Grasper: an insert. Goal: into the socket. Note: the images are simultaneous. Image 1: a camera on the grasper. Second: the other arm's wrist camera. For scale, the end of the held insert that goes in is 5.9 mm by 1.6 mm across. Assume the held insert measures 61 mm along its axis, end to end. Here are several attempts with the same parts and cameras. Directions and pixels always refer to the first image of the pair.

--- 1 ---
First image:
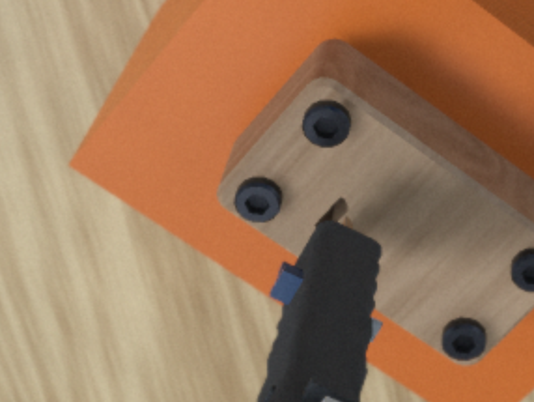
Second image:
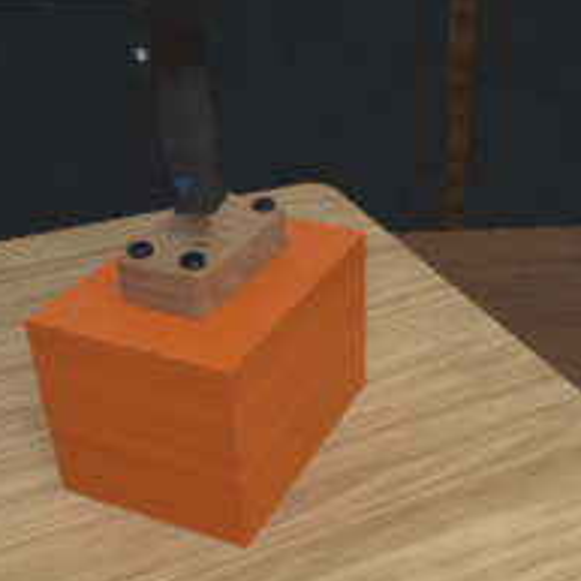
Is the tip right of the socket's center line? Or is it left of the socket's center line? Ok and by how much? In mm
right, 1.7 mm
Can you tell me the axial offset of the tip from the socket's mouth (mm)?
2.5 mm

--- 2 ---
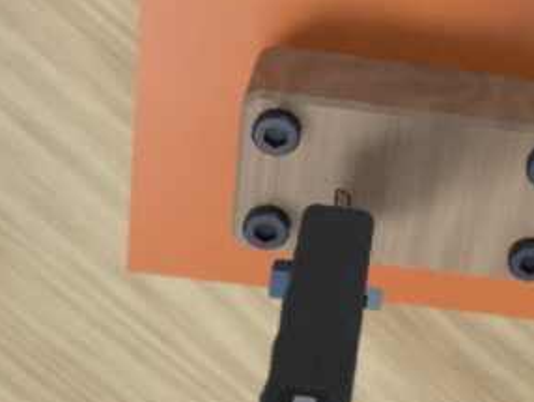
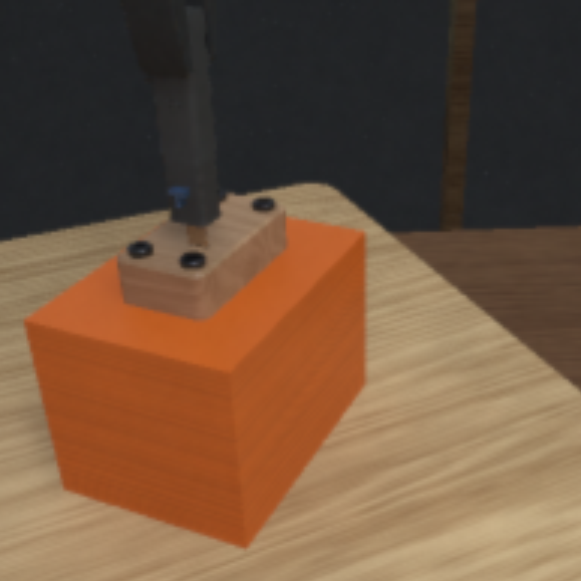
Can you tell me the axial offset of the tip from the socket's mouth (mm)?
0.2 mm
